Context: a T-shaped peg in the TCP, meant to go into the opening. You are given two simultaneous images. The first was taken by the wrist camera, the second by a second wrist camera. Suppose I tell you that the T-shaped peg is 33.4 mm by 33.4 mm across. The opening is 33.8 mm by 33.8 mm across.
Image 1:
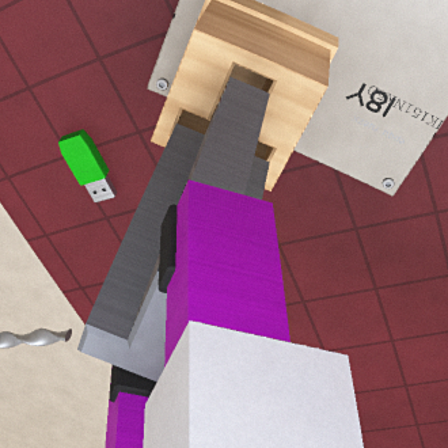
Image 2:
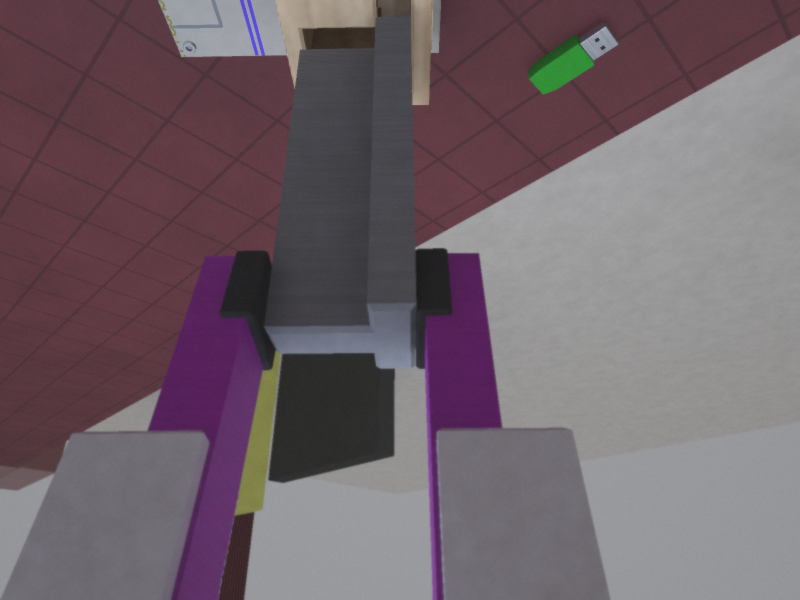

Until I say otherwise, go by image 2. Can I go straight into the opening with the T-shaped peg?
Yes. It's lined up and straight, so guide it straight in.
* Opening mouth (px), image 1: [234, 114]
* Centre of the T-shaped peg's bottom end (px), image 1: [231, 125]
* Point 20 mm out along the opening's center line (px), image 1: [225, 143]
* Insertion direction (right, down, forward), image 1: [0.19, -0.69, 0.70]
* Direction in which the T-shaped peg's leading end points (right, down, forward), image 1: [0.19, -0.69, 0.70]
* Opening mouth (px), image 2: [358, 49]
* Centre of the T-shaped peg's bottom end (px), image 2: [357, 64]
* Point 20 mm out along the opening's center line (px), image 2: [355, 92]
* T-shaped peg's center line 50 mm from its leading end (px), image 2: [350, 189]
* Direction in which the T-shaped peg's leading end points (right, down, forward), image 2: [0.00, -0.87, 0.49]
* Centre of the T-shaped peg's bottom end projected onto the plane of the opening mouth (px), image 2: [358, 49]
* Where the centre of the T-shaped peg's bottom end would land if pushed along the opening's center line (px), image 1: [234, 114]
